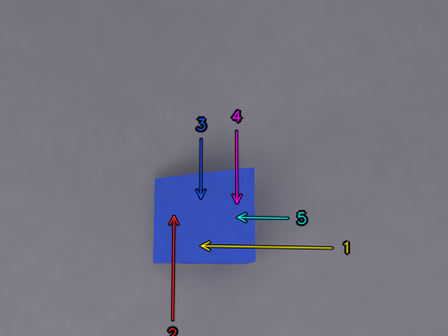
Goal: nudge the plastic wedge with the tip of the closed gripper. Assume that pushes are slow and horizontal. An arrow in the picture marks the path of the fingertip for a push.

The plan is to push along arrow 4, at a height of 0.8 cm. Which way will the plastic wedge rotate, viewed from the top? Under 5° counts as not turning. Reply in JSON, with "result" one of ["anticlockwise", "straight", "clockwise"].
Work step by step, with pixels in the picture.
The push goes from (236, 130) to (237, 202).
In the picture, it goes mostly down.
The center of mass is at (212, 219).
The push's line passes right of the center of mass.
Pushing down, right of the center of mass, turns it clockwise.
Answer: {"result": "clockwise"}
